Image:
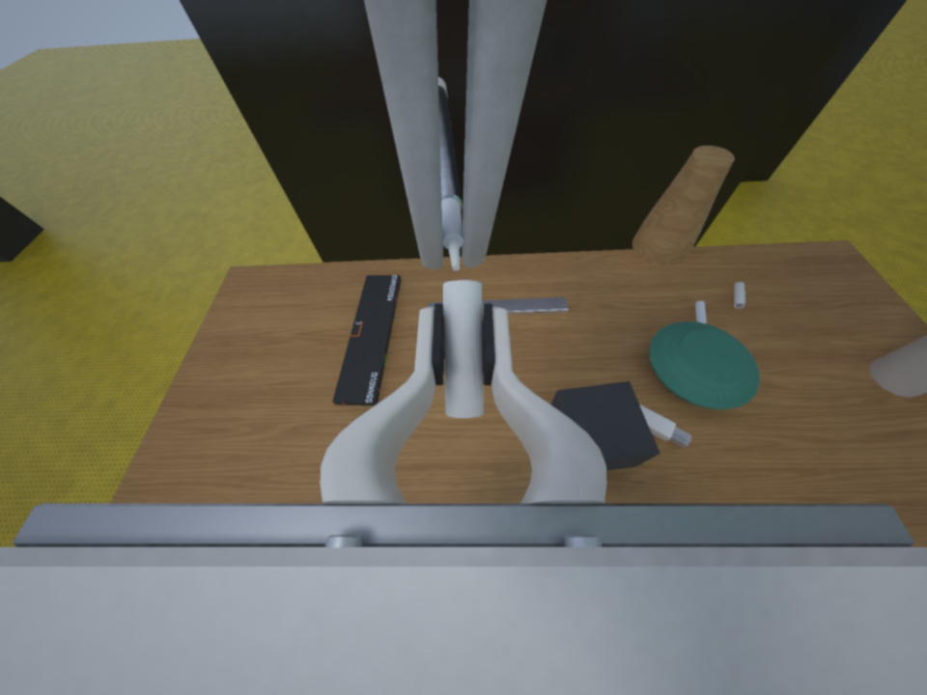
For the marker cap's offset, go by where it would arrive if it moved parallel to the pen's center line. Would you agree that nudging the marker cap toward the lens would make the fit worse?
No

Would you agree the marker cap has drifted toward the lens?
No

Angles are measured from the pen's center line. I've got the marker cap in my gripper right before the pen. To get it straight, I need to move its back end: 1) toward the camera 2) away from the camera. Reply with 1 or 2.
1

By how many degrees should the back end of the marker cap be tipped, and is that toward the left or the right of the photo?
6°, toward the right.

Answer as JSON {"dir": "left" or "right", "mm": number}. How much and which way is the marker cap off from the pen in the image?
{"dir": "right", "mm": 1.1}

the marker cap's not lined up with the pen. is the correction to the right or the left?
to the left
